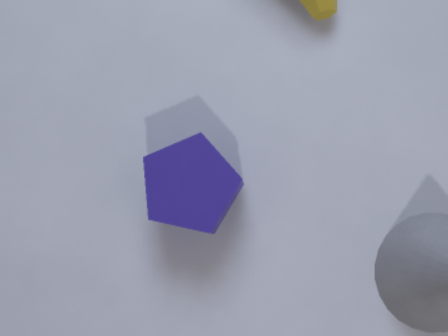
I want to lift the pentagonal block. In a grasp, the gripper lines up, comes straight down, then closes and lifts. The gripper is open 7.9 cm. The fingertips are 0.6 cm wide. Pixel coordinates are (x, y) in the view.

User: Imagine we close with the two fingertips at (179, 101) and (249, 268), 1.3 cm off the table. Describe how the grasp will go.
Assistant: It's held firmly, and lifts cleanly.
